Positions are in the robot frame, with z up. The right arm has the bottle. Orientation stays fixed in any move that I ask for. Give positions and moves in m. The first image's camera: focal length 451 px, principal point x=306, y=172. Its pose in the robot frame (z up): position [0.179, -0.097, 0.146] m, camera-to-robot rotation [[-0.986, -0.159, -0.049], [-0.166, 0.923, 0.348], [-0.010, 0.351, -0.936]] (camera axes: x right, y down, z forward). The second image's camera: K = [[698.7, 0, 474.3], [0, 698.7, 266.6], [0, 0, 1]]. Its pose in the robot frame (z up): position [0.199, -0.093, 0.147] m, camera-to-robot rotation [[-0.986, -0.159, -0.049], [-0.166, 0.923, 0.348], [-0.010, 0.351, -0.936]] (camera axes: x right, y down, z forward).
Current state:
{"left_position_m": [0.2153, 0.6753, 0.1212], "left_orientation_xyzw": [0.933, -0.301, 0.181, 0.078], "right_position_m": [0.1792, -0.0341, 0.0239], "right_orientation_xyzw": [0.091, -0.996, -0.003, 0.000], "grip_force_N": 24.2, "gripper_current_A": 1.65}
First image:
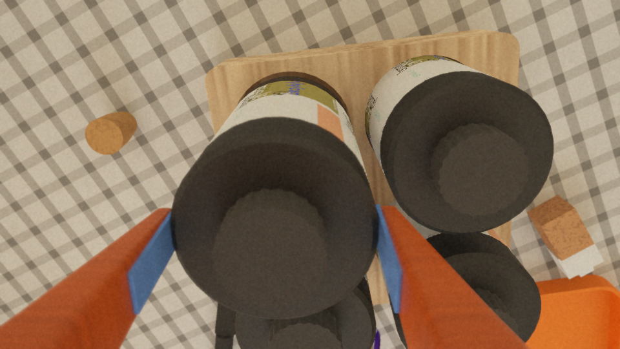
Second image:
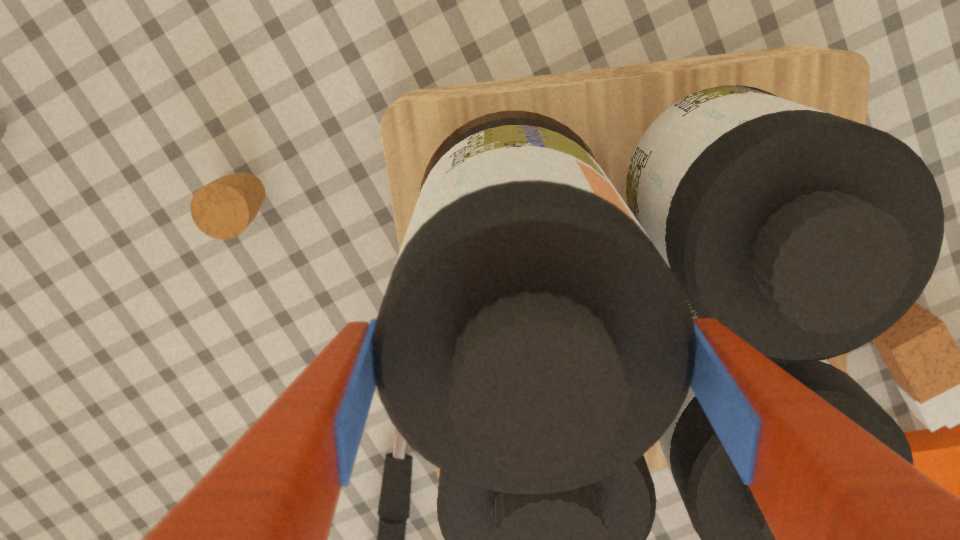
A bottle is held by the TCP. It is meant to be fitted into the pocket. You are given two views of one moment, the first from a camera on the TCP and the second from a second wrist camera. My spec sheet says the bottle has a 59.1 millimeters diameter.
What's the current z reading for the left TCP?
0.1212
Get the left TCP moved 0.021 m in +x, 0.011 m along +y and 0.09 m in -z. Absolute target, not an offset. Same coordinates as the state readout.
[0.2363, 0.6863, 0.0312]
